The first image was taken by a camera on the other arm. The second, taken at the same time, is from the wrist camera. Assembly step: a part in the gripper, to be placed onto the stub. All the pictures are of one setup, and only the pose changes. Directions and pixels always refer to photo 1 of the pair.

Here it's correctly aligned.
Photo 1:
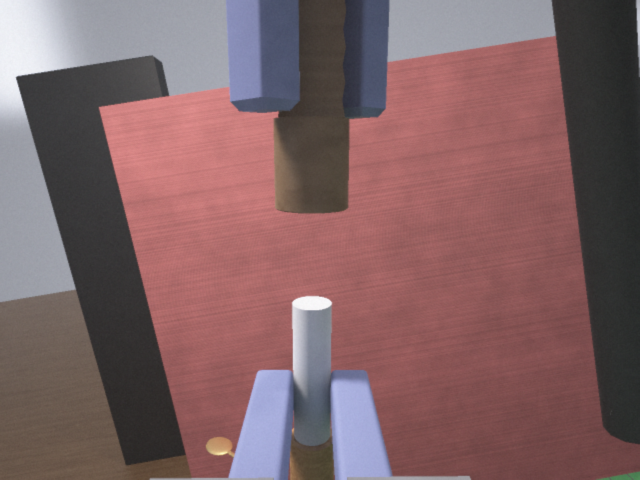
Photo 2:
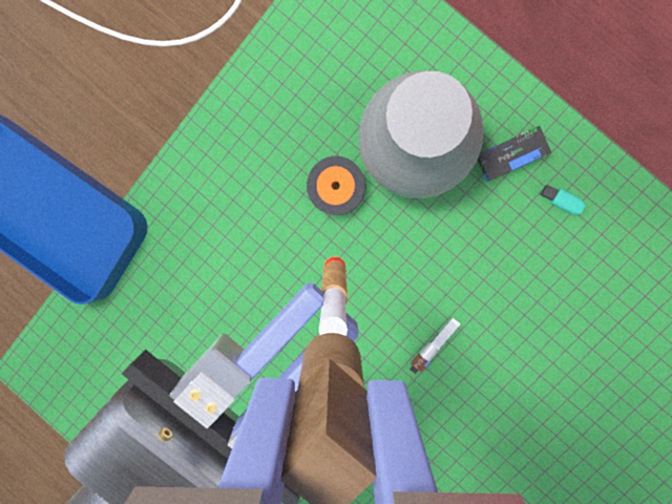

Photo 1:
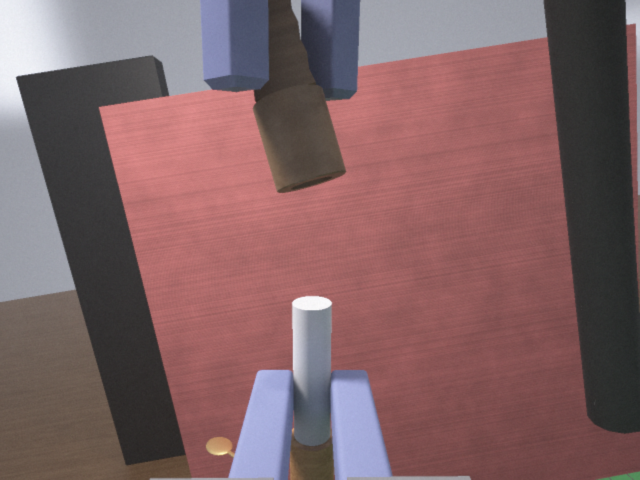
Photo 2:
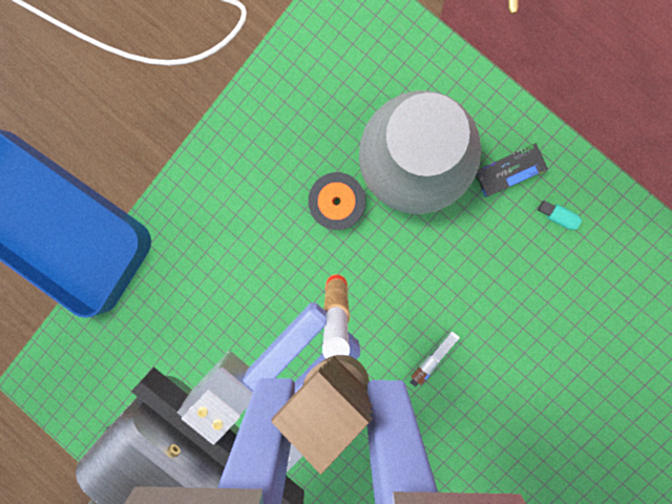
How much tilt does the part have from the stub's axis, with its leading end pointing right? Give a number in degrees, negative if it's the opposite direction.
16.2

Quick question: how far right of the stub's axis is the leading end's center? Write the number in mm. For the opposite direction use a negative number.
0.1

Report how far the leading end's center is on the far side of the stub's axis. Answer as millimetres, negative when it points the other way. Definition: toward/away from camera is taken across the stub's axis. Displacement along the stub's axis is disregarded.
2.2

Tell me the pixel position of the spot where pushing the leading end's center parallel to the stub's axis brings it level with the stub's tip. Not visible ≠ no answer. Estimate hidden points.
(312, 299)

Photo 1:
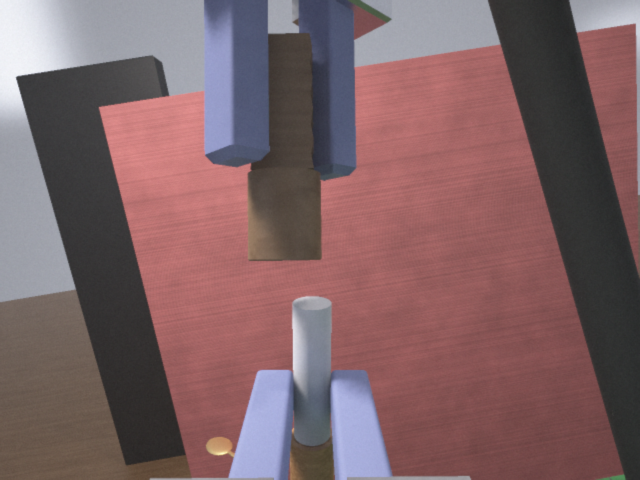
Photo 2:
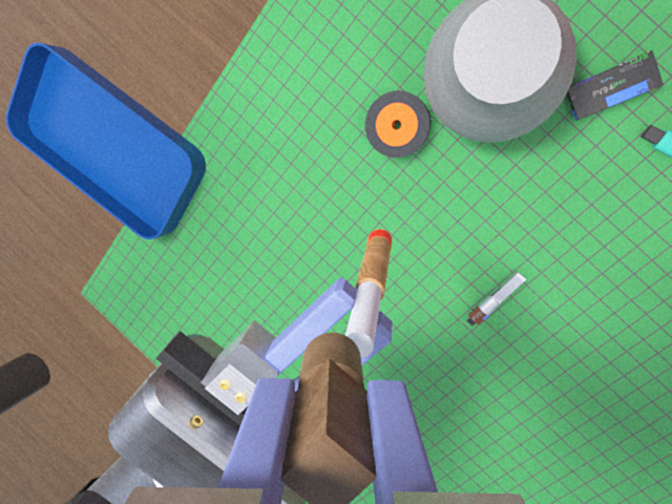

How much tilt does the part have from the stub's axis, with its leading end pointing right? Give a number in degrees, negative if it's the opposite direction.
0.2

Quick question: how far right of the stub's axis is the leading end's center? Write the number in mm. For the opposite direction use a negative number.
-6.3

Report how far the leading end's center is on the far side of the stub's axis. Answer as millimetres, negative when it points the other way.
-2.5

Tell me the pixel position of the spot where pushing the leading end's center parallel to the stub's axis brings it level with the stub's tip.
(285, 307)

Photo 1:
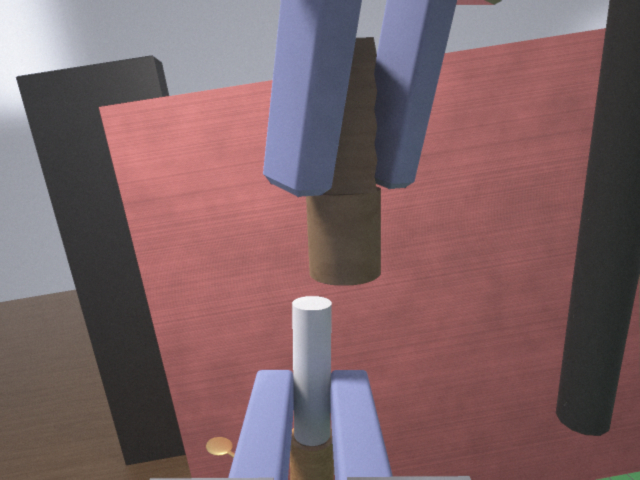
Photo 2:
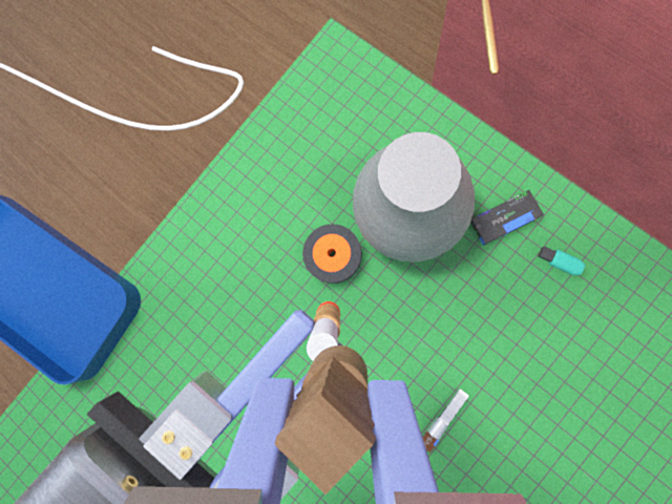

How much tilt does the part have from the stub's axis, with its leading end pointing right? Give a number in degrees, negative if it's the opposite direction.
2.2

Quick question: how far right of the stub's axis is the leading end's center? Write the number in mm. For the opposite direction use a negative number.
8.0

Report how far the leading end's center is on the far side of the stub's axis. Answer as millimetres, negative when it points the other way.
-0.7

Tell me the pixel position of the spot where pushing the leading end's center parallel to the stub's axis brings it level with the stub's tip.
(344, 304)
